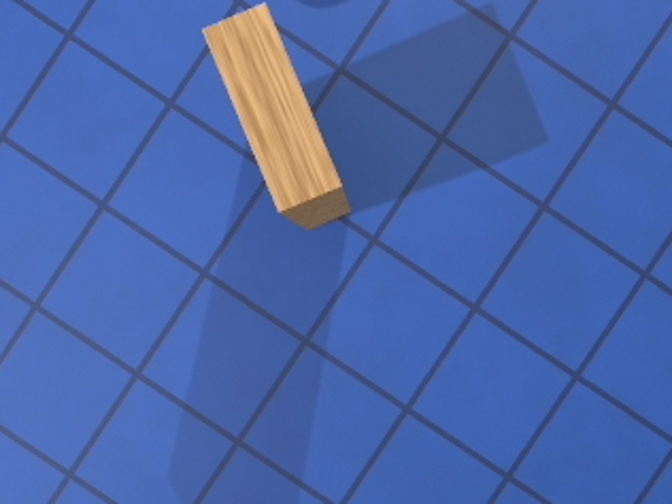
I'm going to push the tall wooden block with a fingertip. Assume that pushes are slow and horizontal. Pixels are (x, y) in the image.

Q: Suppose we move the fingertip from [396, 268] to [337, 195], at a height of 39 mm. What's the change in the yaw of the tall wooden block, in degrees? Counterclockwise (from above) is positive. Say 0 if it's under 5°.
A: 0
